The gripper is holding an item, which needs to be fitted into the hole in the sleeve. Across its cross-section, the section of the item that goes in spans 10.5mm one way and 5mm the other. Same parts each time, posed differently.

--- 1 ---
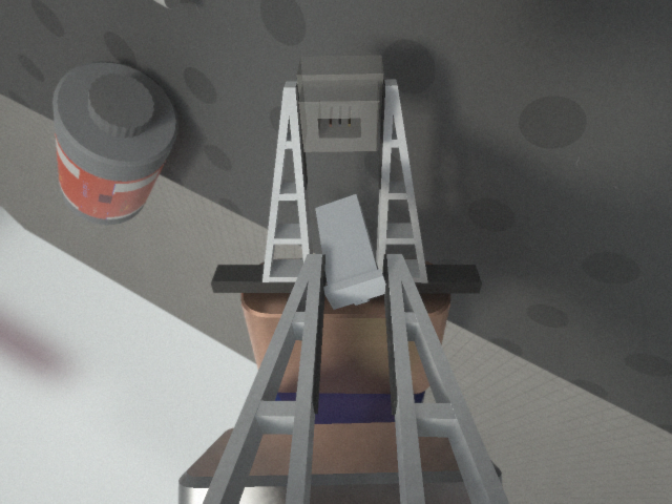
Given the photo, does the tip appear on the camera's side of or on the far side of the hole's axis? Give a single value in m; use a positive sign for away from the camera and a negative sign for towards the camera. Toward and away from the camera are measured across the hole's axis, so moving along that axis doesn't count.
0.011
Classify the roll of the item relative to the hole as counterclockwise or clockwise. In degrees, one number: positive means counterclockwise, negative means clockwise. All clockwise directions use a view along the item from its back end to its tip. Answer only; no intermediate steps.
16.0
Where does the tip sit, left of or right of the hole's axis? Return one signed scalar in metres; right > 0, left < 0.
0.000
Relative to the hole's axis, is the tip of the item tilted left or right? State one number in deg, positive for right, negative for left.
-9.2
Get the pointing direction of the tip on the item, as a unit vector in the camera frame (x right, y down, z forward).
[-0.13, -0.70, 0.71]

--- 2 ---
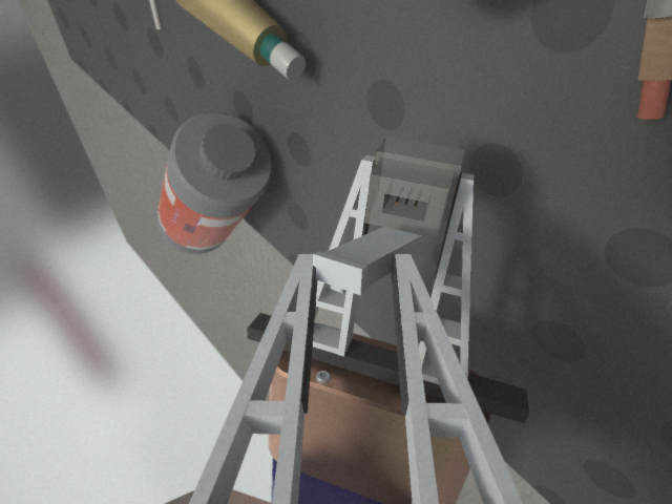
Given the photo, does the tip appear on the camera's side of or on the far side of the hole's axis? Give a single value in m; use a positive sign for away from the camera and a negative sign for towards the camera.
0.005
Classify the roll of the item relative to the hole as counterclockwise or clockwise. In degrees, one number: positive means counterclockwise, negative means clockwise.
8.1
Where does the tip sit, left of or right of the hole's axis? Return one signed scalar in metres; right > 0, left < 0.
0.002
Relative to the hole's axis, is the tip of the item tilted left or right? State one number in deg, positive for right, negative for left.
21.1
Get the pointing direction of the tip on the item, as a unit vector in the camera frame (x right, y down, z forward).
[0.60, -0.26, 0.76]

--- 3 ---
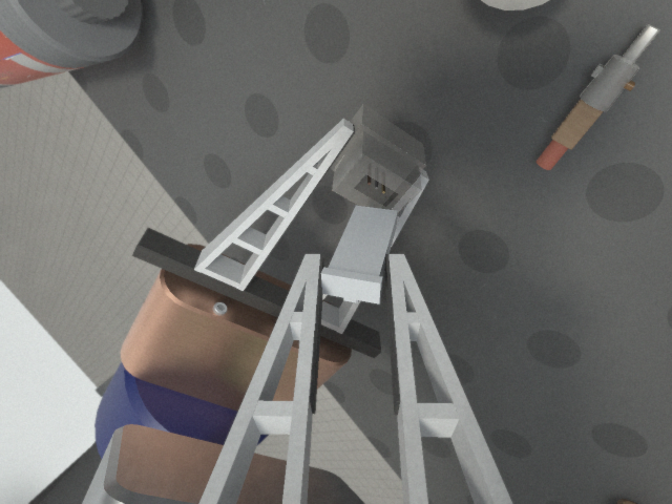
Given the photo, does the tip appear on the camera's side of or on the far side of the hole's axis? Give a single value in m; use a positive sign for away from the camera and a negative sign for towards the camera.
-0.002
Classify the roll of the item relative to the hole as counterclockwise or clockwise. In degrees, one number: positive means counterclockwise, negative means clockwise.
34.7
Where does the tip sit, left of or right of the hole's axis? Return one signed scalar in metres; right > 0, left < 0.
0.000
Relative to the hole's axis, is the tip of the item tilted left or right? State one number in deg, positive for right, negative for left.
10.5
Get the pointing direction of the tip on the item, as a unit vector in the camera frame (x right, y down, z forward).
[0.26, -0.59, 0.76]

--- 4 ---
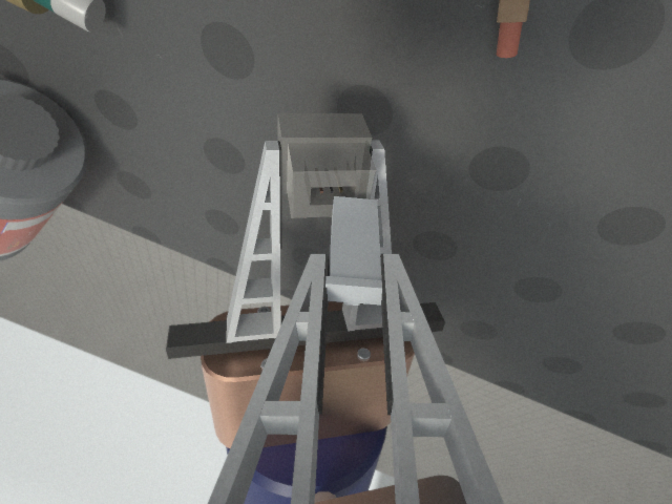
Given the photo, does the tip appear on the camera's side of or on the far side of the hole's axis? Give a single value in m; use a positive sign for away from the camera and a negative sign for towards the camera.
0.003
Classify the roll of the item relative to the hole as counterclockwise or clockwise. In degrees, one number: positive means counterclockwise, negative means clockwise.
0.8
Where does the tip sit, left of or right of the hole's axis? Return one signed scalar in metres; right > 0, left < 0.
0.004
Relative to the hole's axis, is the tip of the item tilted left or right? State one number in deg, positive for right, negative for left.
11.2
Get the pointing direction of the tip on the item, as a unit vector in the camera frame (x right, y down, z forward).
[0.03, -0.73, 0.69]

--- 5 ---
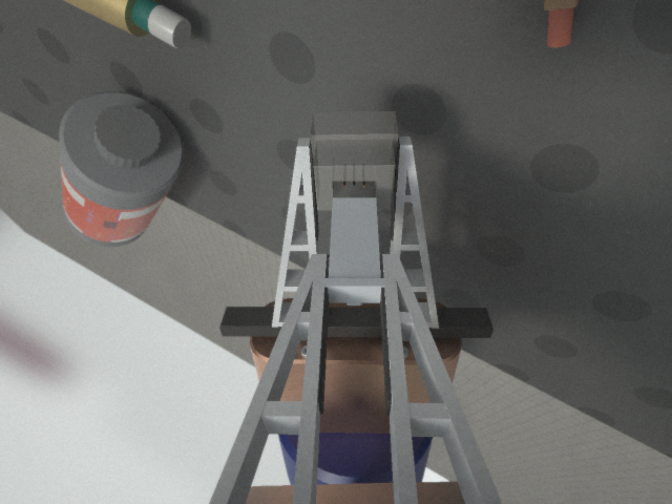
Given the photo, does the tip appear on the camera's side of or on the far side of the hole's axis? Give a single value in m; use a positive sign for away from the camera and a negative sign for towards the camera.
0.000
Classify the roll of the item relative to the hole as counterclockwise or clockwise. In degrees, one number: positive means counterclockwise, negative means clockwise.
0.0
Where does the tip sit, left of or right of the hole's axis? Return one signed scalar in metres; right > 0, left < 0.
0.000
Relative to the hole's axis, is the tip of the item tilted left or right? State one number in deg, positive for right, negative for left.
0.0
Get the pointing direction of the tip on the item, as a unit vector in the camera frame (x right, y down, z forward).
[0.03, -0.73, 0.69]

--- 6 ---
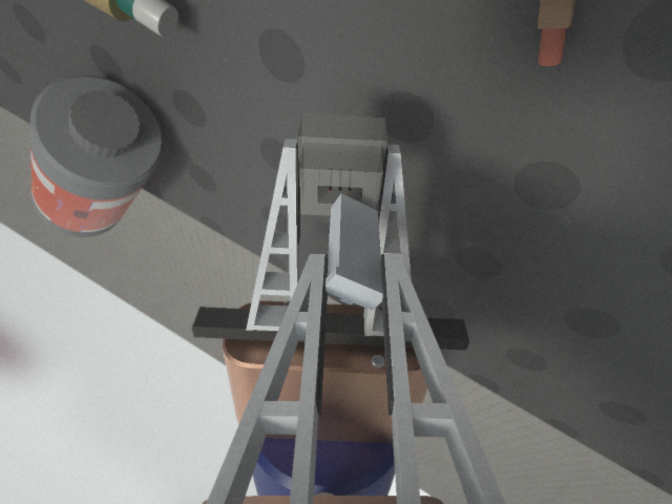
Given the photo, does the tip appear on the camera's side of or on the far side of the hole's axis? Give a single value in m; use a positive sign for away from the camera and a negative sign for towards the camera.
0.002
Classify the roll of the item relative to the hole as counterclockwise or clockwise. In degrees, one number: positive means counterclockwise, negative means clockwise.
-27.5
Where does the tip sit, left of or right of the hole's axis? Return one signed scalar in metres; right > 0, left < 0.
0.004
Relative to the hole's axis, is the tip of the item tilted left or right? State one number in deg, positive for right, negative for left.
0.0
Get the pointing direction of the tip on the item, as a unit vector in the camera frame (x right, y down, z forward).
[0.03, -0.69, 0.73]

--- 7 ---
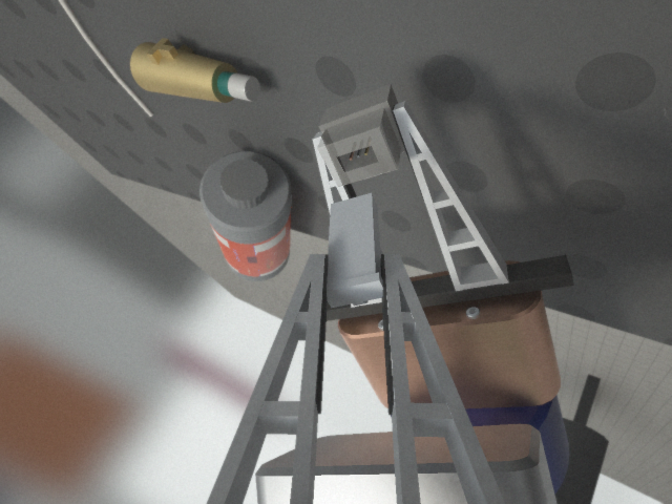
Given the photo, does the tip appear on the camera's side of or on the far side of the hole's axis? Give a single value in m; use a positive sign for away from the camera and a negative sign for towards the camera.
-0.003
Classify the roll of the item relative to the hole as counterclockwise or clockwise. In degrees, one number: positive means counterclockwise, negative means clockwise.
-5.3
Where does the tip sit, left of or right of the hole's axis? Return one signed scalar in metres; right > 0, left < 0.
0.002
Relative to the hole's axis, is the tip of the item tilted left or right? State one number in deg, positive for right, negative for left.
-8.8
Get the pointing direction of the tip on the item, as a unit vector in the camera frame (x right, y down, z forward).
[0.03, -0.73, 0.69]

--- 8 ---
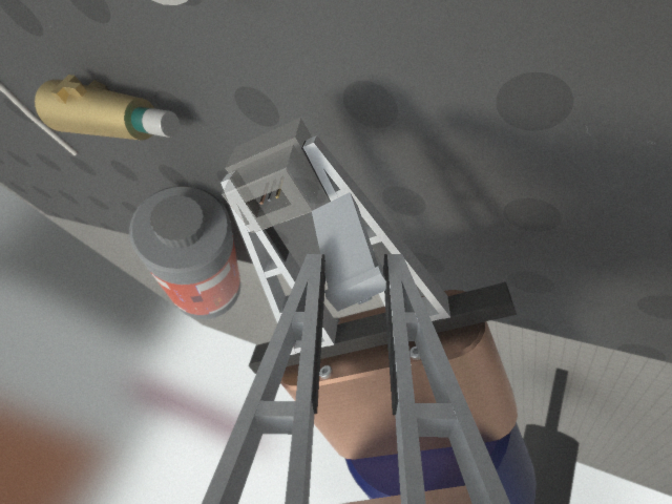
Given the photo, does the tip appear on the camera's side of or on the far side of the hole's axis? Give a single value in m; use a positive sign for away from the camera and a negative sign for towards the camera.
-0.007
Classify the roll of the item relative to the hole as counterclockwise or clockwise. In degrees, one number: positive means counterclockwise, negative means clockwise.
-0.4
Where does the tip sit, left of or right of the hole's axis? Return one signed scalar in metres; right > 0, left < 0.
0.017
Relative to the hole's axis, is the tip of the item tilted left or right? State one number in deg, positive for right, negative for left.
-13.7
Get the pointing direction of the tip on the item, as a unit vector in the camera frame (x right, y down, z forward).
[-0.17, -0.69, 0.70]
